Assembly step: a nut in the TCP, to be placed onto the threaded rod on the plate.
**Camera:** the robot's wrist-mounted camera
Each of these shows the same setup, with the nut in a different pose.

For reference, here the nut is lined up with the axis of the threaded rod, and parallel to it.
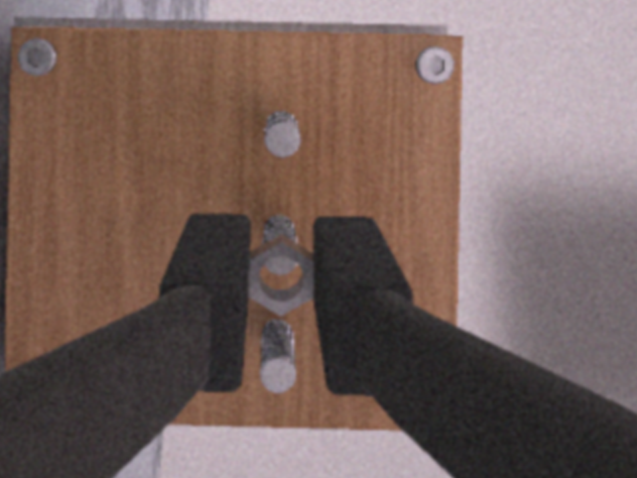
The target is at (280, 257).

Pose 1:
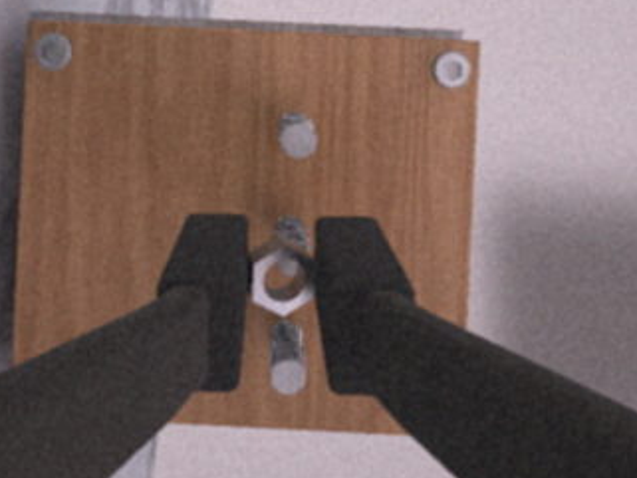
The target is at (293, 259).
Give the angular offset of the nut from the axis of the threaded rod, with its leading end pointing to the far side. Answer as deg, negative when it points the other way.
-6
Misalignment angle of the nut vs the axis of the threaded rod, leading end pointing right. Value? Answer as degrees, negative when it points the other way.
-13
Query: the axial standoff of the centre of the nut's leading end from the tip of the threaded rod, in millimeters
5.0 mm

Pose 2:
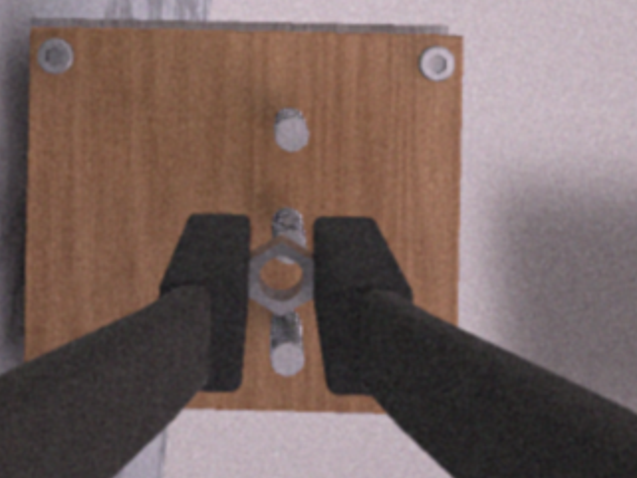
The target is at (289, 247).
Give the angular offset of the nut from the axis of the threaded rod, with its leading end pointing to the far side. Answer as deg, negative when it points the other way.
0
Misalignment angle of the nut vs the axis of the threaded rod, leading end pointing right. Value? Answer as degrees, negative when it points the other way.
0
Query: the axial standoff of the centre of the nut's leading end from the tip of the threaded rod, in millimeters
11.7 mm

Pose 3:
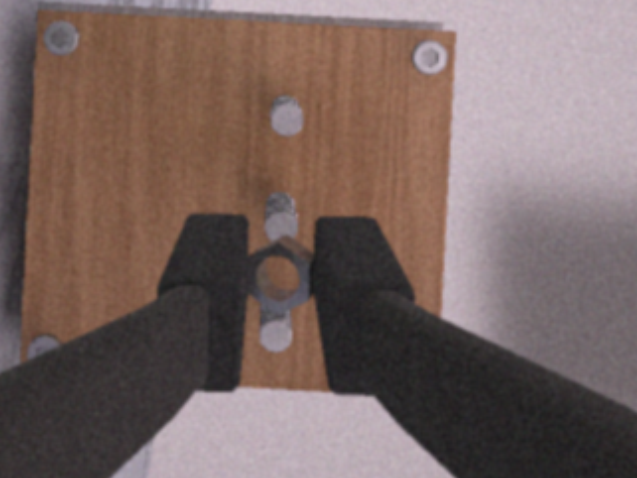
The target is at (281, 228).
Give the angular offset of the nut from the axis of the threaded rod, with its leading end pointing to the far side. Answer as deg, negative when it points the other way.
+1
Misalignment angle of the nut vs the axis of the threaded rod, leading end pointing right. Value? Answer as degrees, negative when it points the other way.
+17
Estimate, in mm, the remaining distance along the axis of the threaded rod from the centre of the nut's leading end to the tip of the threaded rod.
Can't tell exactly from nearly end-on: probably 9 to 24 mm. A look from the side would settle it.

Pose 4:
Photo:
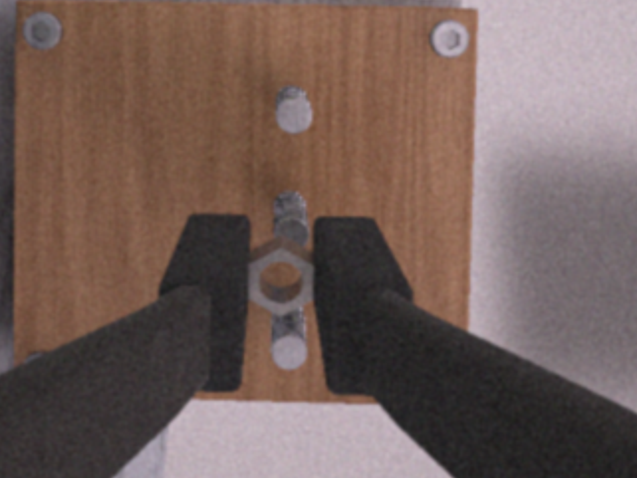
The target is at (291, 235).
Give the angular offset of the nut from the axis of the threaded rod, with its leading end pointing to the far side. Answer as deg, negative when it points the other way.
-6
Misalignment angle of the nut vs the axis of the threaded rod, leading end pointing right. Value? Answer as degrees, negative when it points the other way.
+1
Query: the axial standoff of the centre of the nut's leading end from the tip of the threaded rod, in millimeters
3.5 mm

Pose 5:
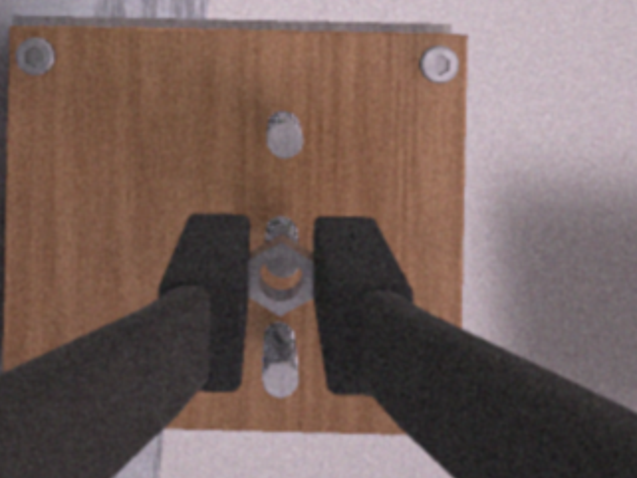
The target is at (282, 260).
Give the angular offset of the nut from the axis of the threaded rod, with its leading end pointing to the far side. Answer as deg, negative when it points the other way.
0
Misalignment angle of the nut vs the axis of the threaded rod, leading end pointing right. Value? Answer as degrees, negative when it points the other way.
+2
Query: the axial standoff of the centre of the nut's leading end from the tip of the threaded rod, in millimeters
3.5 mm

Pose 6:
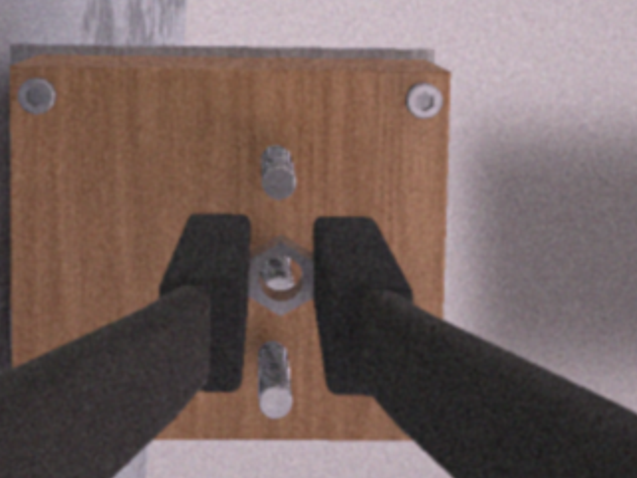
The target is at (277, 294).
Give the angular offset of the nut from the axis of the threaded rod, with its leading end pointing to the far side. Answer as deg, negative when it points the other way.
+4
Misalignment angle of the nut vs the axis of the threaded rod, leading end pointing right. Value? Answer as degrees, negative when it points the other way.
+1
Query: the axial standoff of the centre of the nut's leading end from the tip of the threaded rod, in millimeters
11.3 mm

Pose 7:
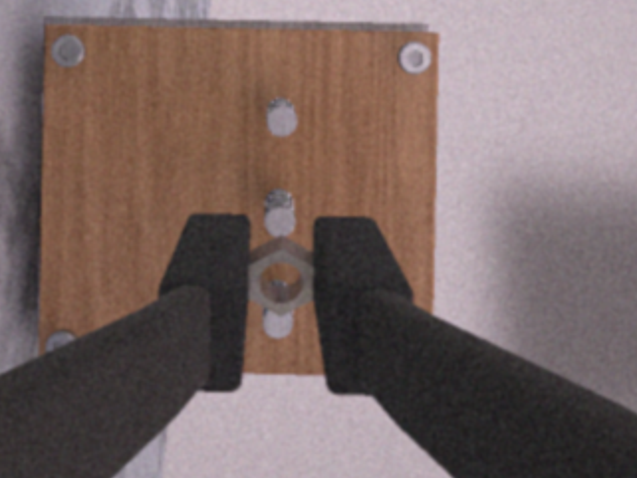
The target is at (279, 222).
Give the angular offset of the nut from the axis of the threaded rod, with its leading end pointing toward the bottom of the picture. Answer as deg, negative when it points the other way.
-10
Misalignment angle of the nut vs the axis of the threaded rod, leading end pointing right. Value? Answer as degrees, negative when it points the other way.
+1
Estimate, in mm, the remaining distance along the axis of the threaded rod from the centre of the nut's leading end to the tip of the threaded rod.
Can't tell exactly from nearly end-on: probably 18 to 34 mm. A look from the side would settle it.
